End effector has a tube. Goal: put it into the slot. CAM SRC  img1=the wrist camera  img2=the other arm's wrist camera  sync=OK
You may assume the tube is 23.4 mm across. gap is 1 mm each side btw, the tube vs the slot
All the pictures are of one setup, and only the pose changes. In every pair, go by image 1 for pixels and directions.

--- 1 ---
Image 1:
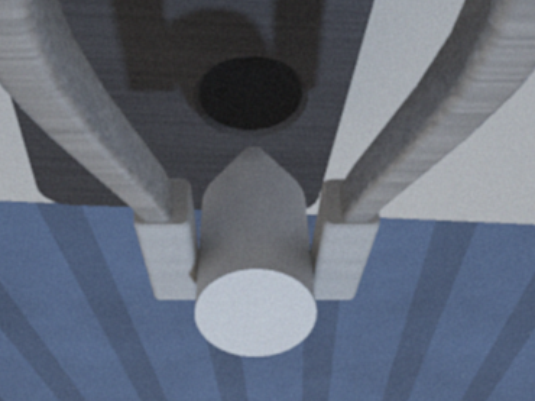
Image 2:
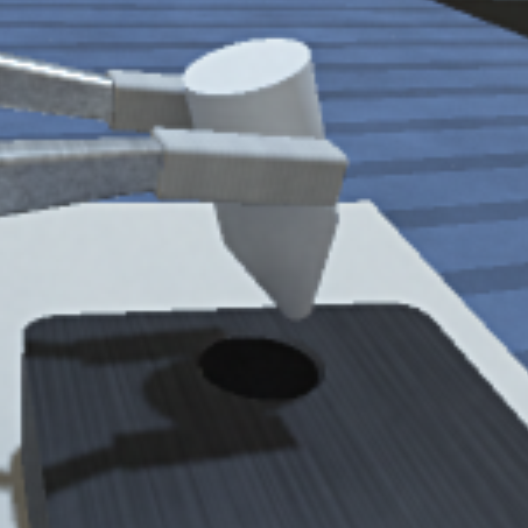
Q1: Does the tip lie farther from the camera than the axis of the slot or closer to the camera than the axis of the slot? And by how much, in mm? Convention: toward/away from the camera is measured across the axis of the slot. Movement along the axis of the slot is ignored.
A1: 7.3 mm farther
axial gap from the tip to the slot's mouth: 11.5 mm

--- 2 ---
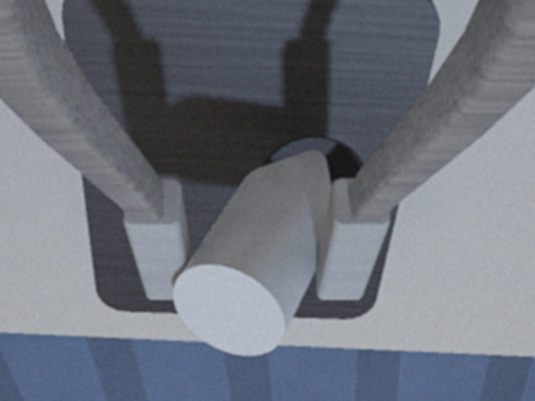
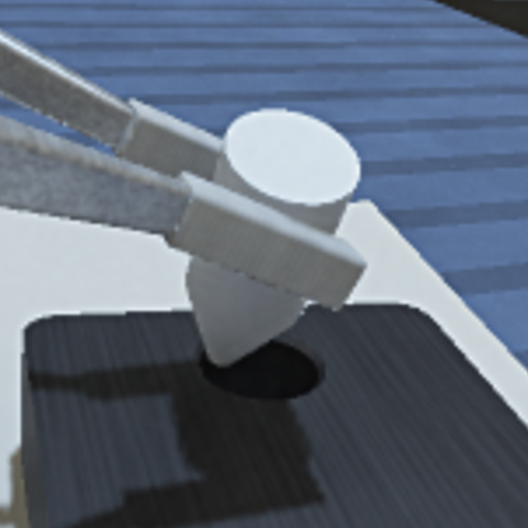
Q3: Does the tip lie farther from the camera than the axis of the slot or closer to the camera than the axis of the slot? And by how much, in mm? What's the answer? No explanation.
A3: 8.7 mm closer
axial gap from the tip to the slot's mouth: 2.7 mm

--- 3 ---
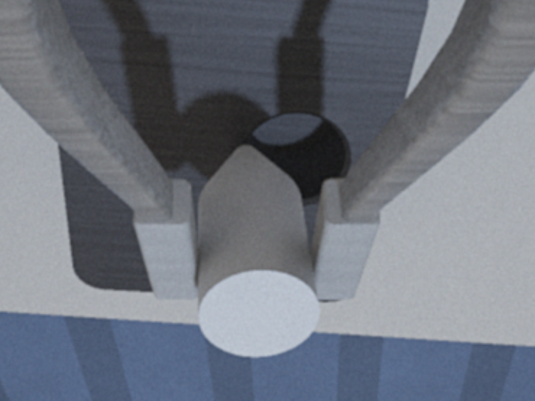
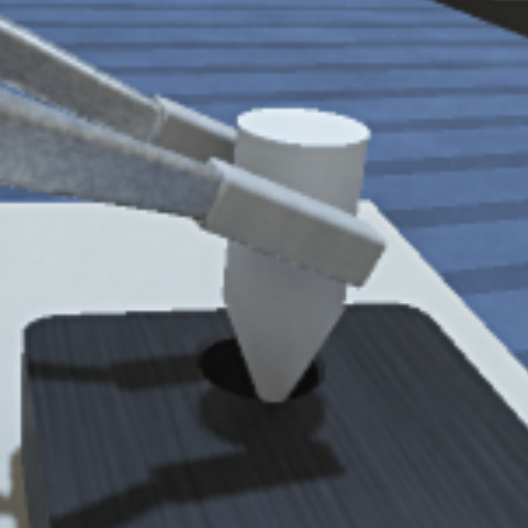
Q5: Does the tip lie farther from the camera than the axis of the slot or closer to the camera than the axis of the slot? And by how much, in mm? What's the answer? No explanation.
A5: 2.7 mm closer
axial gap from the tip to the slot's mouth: 0.3 mm

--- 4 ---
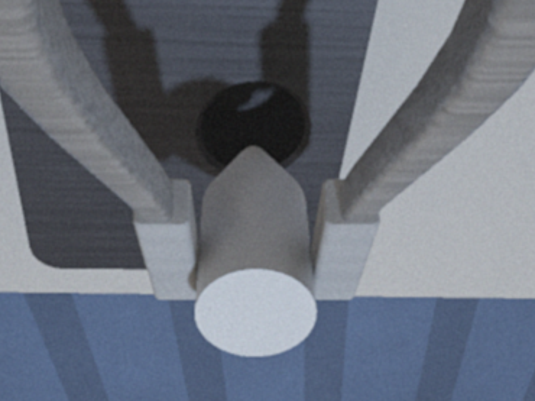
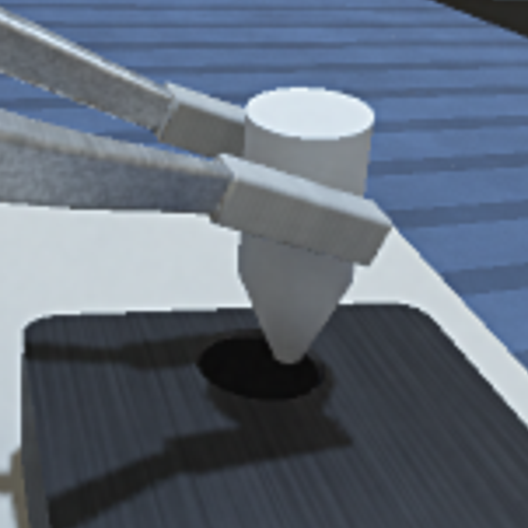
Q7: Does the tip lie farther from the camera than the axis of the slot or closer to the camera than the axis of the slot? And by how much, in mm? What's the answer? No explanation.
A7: 6.1 mm farther
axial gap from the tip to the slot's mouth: 1.3 mm

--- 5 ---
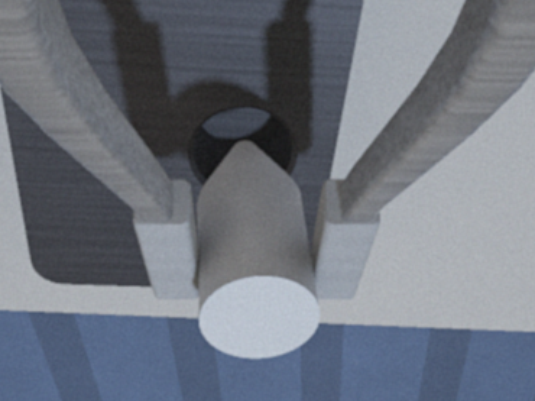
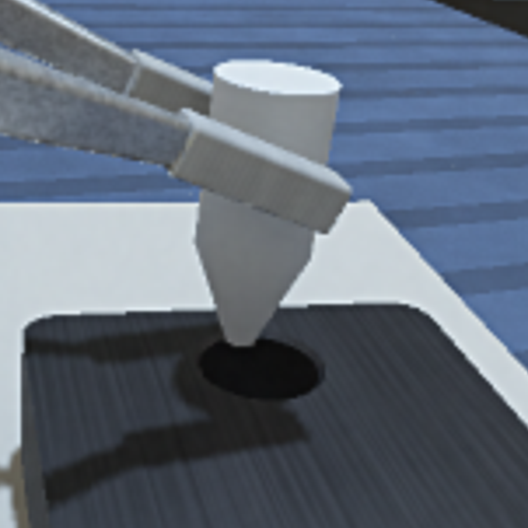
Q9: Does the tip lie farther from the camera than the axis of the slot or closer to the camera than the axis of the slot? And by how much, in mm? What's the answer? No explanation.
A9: 5.1 mm closer
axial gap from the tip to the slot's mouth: 6.0 mm
